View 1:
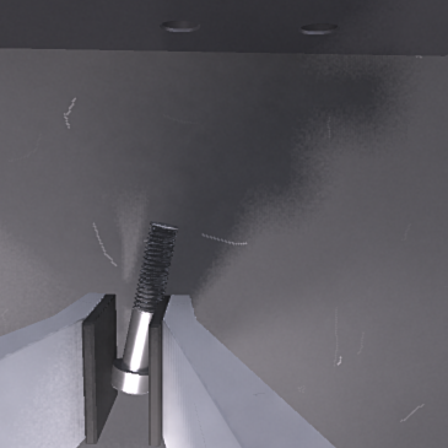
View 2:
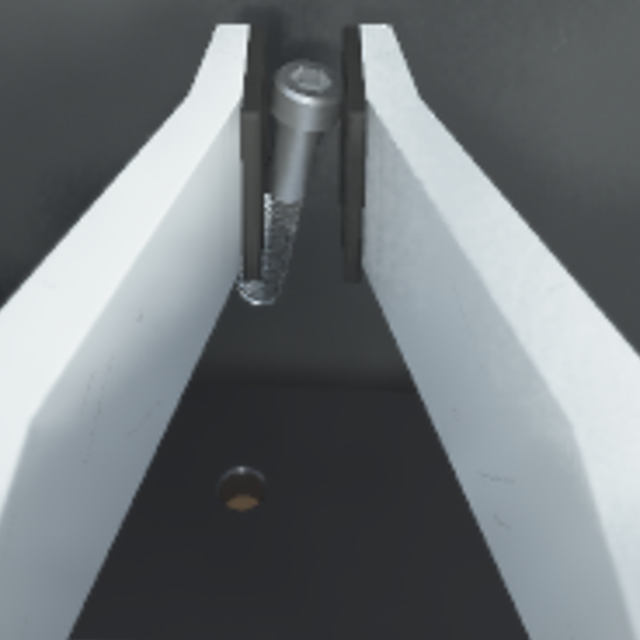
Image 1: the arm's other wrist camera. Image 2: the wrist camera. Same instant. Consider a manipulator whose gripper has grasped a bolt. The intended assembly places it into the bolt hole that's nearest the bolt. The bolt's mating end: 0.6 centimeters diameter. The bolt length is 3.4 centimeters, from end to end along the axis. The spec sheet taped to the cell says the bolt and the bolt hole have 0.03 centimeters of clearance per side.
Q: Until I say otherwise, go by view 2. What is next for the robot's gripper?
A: Swing the bolt's rear end 11° left and 3° away from the camera, pivoting on its tip. Move the bolt 3 mm left and 1 mm toward the camera. Then push it straight in.
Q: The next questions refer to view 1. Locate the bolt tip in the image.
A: (164, 224)
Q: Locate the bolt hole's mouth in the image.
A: (179, 26)
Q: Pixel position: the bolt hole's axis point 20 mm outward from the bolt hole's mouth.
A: (178, 140)
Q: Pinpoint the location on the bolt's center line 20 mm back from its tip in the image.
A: (144, 320)
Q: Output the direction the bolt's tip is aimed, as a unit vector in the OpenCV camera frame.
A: [0.21, -0.96, -0.16]
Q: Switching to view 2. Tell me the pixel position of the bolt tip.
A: (258, 289)
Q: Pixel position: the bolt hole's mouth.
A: (242, 488)
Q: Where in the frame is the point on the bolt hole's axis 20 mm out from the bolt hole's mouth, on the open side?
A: (239, 385)
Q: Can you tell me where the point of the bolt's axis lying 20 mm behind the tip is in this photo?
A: (288, 172)
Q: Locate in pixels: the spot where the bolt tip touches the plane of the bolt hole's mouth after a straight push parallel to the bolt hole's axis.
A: (261, 482)
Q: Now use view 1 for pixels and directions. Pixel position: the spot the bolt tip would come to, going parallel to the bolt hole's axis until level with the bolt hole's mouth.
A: (165, 28)
